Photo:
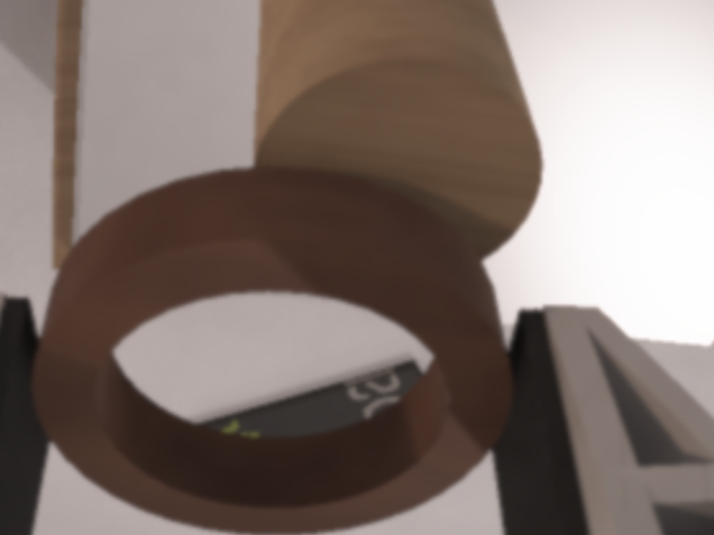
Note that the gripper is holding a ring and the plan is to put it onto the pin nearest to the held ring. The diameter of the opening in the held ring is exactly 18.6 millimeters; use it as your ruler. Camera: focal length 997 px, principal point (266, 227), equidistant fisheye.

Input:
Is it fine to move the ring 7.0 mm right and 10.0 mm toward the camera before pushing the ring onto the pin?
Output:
Yes. It's already straight, so go ahead.
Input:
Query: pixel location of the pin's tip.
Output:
(399, 183)
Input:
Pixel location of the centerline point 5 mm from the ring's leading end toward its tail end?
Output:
(272, 410)
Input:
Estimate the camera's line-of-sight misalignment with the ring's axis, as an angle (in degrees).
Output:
48
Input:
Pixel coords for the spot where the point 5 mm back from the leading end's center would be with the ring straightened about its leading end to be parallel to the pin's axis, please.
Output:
(272, 410)
